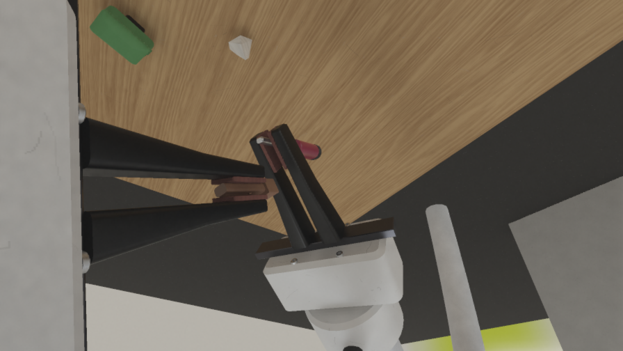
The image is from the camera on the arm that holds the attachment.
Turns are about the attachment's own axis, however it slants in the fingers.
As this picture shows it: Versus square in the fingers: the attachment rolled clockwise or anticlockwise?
anticlockwise
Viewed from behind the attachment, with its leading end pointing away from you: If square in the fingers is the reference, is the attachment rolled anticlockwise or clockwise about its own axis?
anticlockwise
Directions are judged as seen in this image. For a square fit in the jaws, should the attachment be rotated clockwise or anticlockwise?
clockwise
